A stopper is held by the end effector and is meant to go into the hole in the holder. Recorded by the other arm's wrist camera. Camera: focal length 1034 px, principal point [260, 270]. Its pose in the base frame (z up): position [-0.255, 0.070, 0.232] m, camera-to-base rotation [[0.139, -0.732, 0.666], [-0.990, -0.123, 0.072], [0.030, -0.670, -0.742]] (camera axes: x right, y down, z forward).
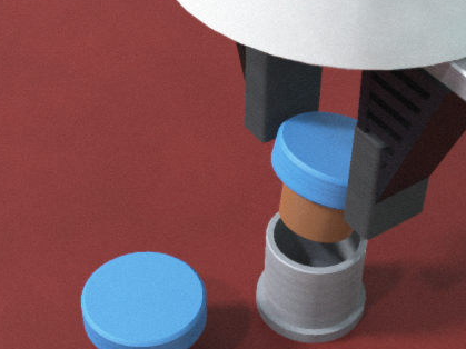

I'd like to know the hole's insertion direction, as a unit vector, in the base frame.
[0.00, 0.00, -1.00]
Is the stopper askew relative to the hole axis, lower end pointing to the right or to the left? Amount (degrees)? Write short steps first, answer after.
Lower end at [316, 217]
20 mm back along its center line: [336, 157]
If it were straight, that would be at [322, 162]
The difference has a component of 14.2 px to the right
At about 3.88 px/mm, that's 14.2 / 3.88 = 3.7 mm
Its tail end leans asin(3.7 / 20) = 11° that way, so its lower end points to the left
=> Left, 11°
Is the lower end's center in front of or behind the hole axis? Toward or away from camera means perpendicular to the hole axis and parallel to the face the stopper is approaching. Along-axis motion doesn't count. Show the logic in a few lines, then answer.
Lower end at [316, 217], hole at [316, 235]
Gap along the axis ≈ 5.9 mm
Pushed straight in, it lands at [315, 233]
Its miss has a component of 2.0 px away from the viewer
Scale that way ≈ 2.6 px/mm
Offset = 2.0 / 2.6 = 0.8 mm
=> Behind
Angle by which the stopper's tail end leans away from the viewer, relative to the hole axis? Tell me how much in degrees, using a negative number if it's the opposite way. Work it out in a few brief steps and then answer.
If it were straight, the stopper would be seen about 45° from end-on
It's seen about 55° from end-on
Its tail end leans 55 - 45 = 10° away from the viewer, so its lower end points toward the viewer
=> 10
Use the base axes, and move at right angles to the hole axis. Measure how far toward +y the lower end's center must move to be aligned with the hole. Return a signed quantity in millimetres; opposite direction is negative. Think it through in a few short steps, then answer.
Move to the right ≈ 0.5 mm, along [0.03, -1.00, 0.00]
Move away from the viewer ≈ -0.8 mm, along [1.00, 0.03, 0.00]
y: 0.5 × -1.0 + -0.8 × 0.03 = -0.5 mm
=> -0.5
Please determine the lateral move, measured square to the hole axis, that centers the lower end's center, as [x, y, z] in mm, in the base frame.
[-0.7, -0.6, 0.0]
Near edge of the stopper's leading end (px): [315, 241]
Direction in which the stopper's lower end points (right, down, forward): [-0.23, 0.75, 0.63]
